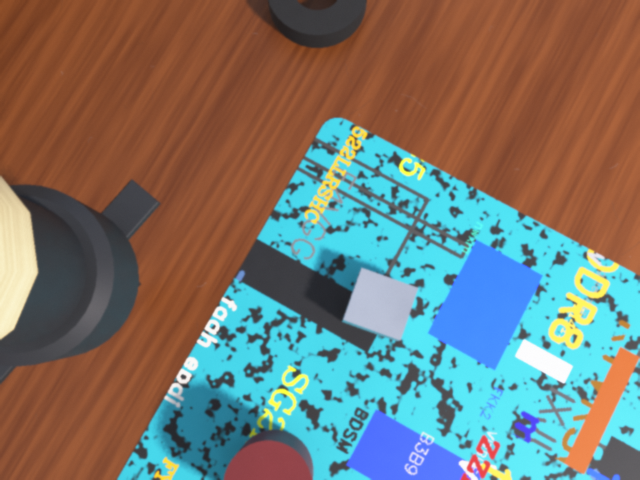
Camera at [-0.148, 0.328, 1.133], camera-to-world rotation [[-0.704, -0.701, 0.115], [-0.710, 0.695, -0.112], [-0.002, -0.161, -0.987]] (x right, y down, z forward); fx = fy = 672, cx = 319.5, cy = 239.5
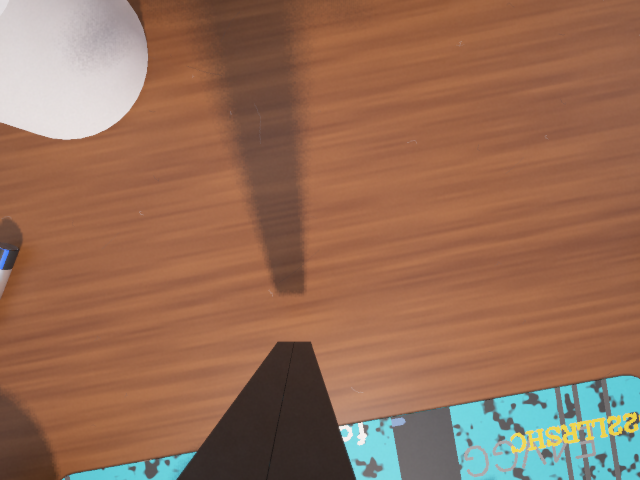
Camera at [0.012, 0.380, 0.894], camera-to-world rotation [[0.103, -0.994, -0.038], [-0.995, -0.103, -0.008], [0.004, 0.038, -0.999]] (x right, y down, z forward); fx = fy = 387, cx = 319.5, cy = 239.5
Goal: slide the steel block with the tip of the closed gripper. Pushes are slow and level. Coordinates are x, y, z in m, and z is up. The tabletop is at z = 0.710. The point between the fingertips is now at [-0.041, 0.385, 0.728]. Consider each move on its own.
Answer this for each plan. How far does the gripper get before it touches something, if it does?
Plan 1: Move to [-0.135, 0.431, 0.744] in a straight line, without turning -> All the way
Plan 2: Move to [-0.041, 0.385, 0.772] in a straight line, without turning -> All the way
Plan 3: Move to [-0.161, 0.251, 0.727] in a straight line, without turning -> About 0.130 m
